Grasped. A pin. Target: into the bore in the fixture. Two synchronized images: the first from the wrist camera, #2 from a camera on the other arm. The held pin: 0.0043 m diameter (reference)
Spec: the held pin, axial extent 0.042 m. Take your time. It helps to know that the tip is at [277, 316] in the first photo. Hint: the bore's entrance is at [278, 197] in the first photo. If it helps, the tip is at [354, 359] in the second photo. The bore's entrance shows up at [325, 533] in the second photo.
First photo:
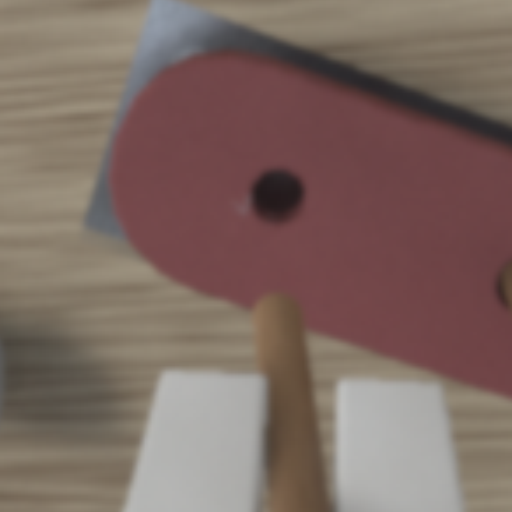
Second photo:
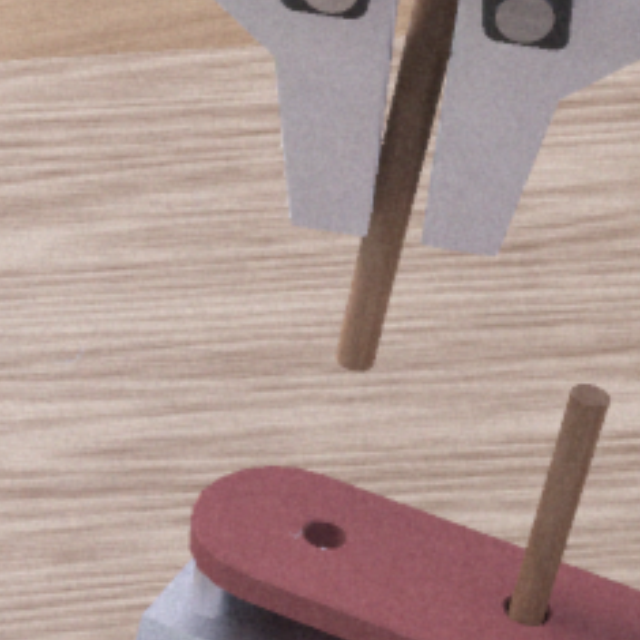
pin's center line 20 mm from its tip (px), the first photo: [290, 427]
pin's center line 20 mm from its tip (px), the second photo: [392, 199]
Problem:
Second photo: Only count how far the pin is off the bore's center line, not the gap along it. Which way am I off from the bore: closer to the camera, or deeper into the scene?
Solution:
Closer to the camera.
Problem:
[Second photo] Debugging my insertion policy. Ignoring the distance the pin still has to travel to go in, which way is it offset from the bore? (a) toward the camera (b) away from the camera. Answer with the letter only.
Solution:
a
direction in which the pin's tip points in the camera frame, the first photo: [-0.08, -0.51, 0.85]
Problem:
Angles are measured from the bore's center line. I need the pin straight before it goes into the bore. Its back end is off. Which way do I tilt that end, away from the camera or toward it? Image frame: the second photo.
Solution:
Away from the camera.
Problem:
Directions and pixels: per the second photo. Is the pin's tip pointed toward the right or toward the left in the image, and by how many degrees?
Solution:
Toward the left, 3°
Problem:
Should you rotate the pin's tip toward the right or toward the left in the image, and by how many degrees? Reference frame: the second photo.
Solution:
Toward the right, 3°
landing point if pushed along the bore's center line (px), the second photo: [323, 551]
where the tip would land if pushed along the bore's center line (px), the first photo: [278, 233]
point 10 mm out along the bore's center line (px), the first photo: [278, 223]
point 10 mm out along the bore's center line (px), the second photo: [336, 467]
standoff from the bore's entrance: 27.0 mm
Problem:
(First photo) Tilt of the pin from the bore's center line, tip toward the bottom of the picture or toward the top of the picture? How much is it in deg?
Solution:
7° up
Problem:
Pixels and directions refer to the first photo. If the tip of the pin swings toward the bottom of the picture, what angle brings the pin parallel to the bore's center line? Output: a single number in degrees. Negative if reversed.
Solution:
7
